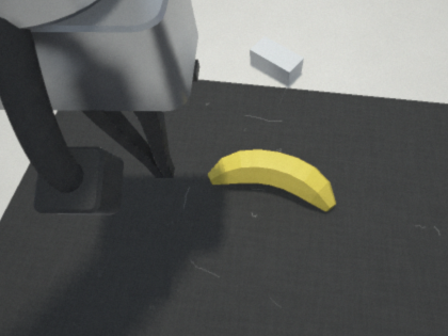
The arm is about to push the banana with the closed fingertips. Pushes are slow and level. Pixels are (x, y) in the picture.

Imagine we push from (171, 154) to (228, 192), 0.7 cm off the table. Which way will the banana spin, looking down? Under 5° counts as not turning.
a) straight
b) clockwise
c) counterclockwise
c

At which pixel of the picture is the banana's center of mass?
(273, 173)
